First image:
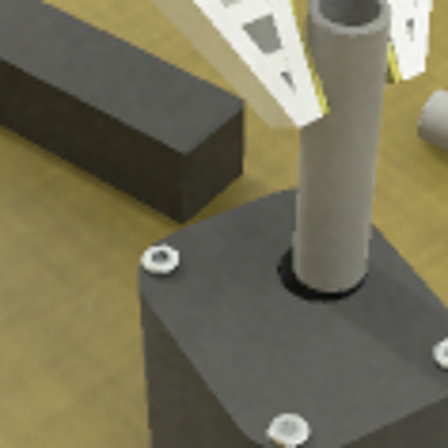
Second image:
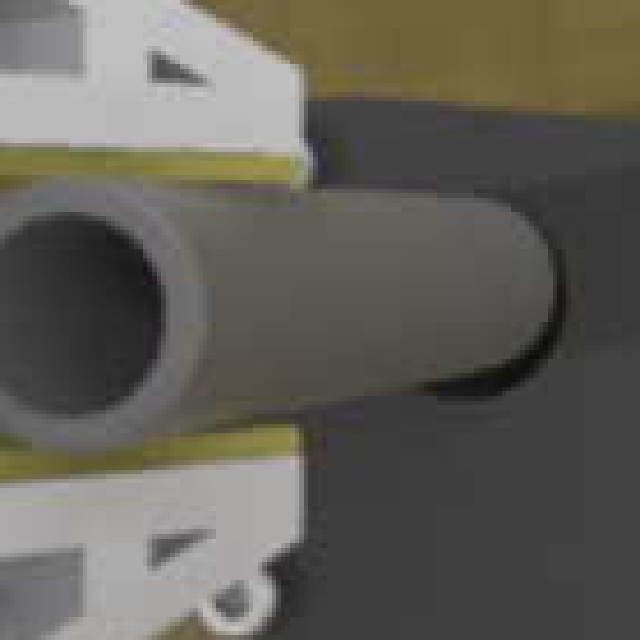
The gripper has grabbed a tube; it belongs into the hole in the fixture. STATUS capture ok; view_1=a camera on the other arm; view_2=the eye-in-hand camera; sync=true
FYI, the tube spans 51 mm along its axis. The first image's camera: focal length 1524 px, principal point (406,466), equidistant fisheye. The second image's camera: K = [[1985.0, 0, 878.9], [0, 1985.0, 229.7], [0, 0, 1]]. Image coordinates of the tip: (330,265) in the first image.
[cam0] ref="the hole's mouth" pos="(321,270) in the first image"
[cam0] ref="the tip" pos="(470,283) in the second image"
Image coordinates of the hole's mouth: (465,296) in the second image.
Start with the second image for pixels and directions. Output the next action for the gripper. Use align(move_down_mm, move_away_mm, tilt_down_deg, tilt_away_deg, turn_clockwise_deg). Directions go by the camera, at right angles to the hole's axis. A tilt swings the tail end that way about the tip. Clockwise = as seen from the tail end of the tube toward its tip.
align(0.9, 0.9, 0, 0, 0)
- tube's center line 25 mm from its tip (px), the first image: (338,147)
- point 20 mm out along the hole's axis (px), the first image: (327,178)
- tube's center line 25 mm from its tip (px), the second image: (318,295)
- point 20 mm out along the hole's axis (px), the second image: (349,309)
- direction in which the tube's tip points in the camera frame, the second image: [0.12, 0.00, 0.99]
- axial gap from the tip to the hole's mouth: 1.2 mm
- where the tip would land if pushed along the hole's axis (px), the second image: (476,282)
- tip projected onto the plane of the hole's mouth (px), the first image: (329,270)
